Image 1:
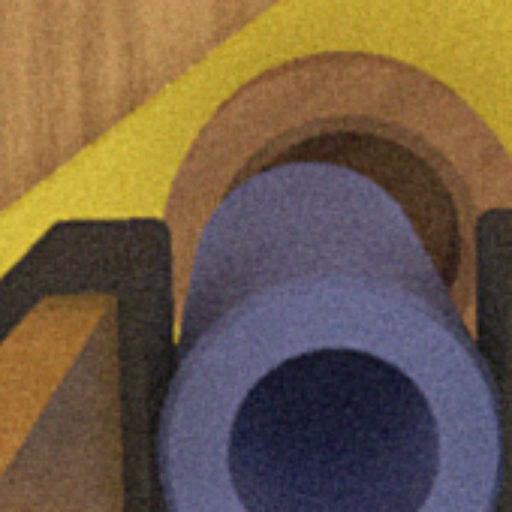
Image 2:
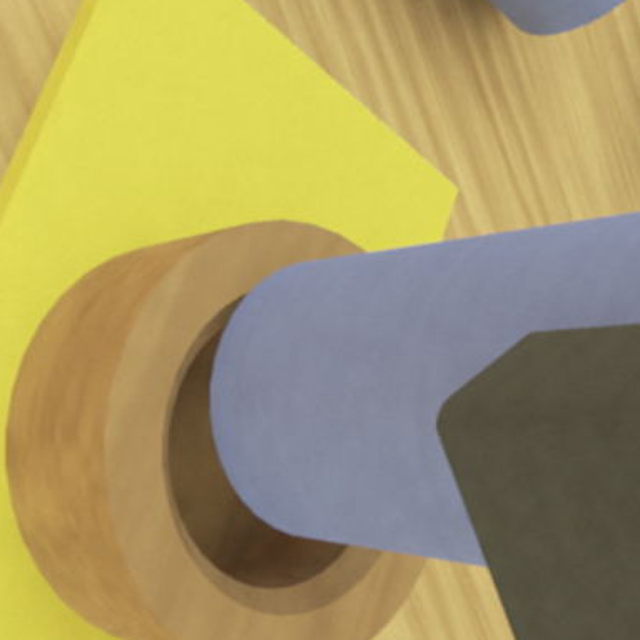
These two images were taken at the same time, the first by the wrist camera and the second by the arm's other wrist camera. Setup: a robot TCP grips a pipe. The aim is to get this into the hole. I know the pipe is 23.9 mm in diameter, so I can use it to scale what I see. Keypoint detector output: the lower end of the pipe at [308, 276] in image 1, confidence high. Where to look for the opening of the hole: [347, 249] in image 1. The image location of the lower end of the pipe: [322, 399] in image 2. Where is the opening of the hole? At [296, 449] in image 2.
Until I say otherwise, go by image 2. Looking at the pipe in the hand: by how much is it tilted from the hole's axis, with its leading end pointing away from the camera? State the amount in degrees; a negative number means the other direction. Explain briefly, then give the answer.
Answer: If it were straight, the pipe would be seen about 44° from end-on
It's seen about 42° from end-on
Its back end leans 44 - 42 = 2° closer to the camera, so its leading end points farther from the camera
So: +2
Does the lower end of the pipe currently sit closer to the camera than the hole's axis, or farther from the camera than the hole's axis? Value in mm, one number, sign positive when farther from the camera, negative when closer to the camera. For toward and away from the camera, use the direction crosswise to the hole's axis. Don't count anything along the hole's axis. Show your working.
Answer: Image 2: leading end at [322, 399], hole at [296, 449]
Image 1: leading end at [308, 276], hole at [347, 249]
Let g be the gap along the axis, d the offset away from image 2's camera, and s the offset downward in image 2
s ≈ -4.3 mm
In image 2 it looks 2.1 mm out along the axis: 0.68 g + 0.73 d + 0.02 s = 2.1
In image 1 it looks -4.4 mm across the axis (right is positive): -0.83 d + 0.55 s = -4.4
Solving: g = 0.6 mm, d = 2.5 mm
So: +2.5
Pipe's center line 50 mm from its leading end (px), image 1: [334, 450]
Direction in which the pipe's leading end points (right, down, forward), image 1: [-0.06, -0.08, 0.99]
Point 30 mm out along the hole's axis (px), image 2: [624, 460]
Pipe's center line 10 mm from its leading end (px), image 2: [408, 400]
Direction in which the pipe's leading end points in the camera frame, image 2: [-0.51, -0.02, 0.86]
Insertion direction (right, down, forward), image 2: [-0.54, 0.00, 0.84]
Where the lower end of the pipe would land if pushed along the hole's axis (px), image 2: [316, 399]
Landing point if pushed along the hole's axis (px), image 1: [308, 274]
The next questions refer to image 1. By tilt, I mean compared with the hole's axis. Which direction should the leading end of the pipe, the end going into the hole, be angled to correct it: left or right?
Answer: right
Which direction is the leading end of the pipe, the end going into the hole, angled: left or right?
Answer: left
